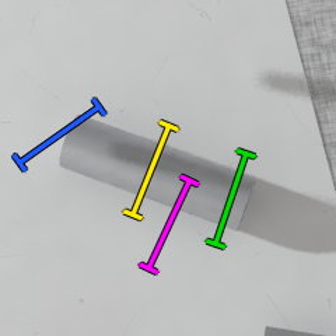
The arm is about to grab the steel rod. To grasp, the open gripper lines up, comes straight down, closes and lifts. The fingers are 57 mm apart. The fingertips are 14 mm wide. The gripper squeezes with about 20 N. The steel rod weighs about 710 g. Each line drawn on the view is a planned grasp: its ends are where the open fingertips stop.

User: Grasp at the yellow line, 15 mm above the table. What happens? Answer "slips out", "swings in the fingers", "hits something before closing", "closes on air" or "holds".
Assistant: holds
